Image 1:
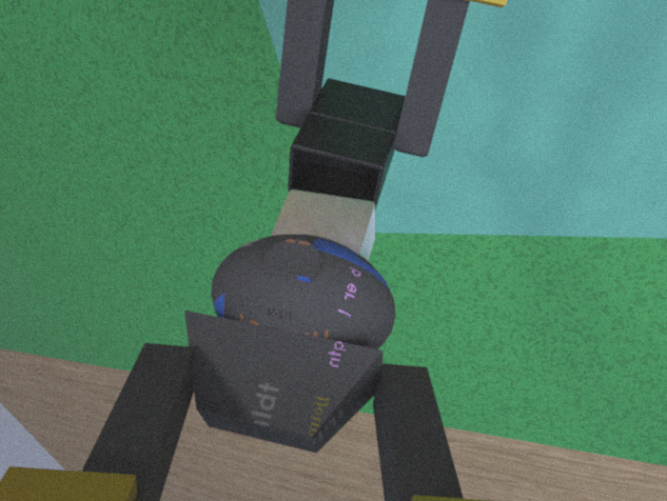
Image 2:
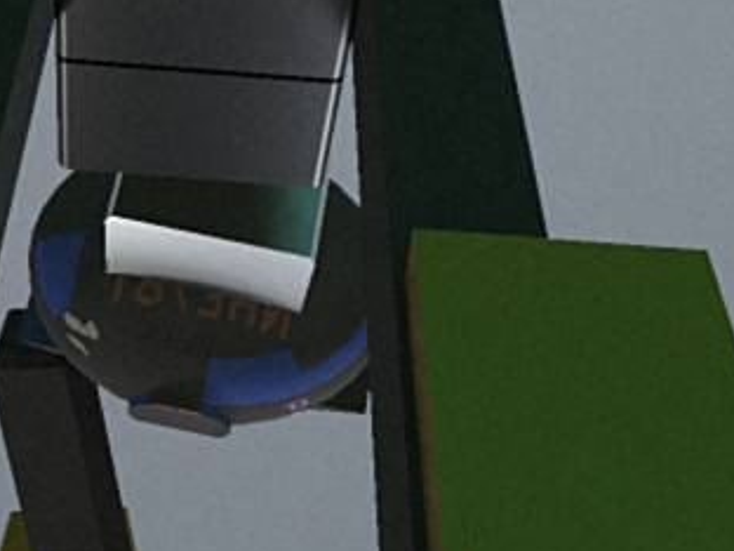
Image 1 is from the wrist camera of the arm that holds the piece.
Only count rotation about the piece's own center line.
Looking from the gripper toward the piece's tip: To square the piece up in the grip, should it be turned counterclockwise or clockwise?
Clockwise

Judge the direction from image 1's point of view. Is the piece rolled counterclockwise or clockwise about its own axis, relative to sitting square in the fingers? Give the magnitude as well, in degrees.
10° counterclockwise

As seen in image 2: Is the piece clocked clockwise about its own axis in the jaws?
Yes

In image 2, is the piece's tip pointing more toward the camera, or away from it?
Toward

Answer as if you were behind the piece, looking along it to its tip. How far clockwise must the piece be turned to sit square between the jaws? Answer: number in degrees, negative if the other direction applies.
+10
